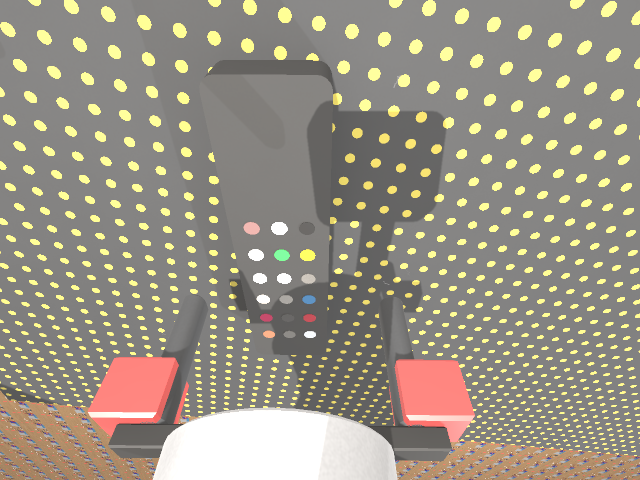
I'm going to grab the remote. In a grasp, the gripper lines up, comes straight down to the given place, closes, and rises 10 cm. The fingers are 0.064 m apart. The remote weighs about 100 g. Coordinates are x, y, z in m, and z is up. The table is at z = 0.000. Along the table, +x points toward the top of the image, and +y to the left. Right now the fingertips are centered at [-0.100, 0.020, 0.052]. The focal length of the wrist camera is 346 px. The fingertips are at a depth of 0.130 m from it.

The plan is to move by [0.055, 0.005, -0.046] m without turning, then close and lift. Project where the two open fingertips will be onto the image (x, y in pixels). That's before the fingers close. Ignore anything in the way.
[193, 109] and [366, 111]

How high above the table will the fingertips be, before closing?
0.006 m

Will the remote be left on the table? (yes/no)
no
